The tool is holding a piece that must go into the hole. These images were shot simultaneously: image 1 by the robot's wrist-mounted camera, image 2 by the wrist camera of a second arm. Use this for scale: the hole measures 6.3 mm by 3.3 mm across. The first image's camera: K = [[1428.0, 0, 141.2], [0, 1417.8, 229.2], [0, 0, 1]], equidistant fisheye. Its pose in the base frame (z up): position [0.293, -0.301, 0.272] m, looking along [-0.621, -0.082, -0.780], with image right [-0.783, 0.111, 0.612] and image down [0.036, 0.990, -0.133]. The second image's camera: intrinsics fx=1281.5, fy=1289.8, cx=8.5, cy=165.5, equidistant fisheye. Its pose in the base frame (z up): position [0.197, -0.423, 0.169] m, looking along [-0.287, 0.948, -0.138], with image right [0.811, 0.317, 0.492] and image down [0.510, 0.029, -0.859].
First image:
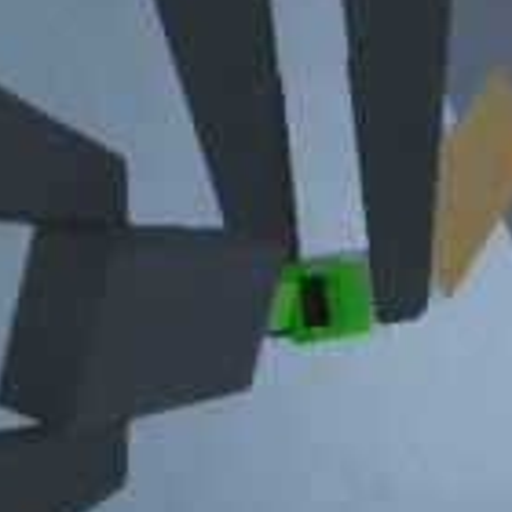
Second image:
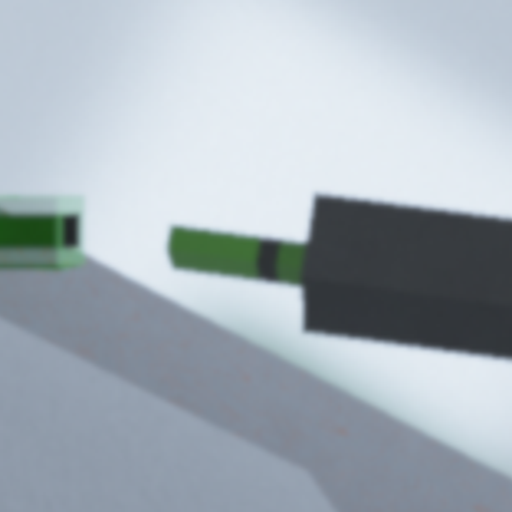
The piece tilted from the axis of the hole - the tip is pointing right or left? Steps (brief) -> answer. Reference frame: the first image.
Tip at (282, 302)
50 mm back along its center line: (54, 329)
If it were straight, that would be at (128, 308)
The difference has a component of 77.0 px left
At about 11.23 px/mm, that's 77.0 / 11.23 = 6.9 mm
Its back end leans asin(6.9 / 50) = 8° that way, so its tip points right
Answer: Right
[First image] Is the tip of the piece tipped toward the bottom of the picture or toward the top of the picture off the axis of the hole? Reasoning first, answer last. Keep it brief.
Tip at (282, 302)
50 mm back along its center line: (54, 329)
If it were straight, that would be at (128, 308)
The difference has a component of 21.3 px toward the bottom of the picture
At about 12.03 px/mm, that's 21.3 / 12.03 = 1.8 mm
Its back end leans asin(1.8 / 50) = 2° that way, so its tip points toward the top of the picture
Answer: Up
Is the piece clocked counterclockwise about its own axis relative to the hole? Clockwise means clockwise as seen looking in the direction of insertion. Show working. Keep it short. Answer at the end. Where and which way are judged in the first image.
Across its tip, its midline runs from (276, 325) to (288, 279)
Matched to the hole, that would run from (285, 326) to (278, 278)
So it's rolled about 24° clockwise
Answer: No
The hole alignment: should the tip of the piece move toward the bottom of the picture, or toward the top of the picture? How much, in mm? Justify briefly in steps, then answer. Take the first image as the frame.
Tip at (282, 302), hole at (314, 301)
Gap along the axis ≈ 9.6 mm
Pushed straight in, it lands at (301, 301)
Its miss has a component of 0.6 px toward the bottom of the picture
Scale that way ≈ 8.2 px/mm
Offset = 0.6 / 8.2 = 0.1 mm
Answer: 0.1 mm up
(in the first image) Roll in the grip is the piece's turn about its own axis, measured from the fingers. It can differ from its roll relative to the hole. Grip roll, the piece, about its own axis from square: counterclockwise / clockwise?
Clockwise
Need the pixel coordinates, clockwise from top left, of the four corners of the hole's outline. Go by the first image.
(297, 277), (324, 273), (330, 325), (304, 328)
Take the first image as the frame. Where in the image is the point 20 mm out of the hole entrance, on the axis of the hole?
(272, 303)
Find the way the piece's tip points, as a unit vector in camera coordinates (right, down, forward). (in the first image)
[0.47, 0.00, 0.88]
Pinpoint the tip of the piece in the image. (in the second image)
(170, 246)
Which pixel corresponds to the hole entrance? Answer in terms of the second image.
(72, 230)
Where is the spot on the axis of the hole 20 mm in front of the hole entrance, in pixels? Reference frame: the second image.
(280, 229)
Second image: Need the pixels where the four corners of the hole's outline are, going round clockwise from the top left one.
(62, 214), (80, 213), (80, 246), (63, 249)
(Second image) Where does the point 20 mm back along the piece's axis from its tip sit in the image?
(382, 276)
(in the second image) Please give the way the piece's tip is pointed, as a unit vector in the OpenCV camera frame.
[-0.95, -0.12, 0.30]
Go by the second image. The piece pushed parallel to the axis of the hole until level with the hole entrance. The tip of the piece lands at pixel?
(71, 247)
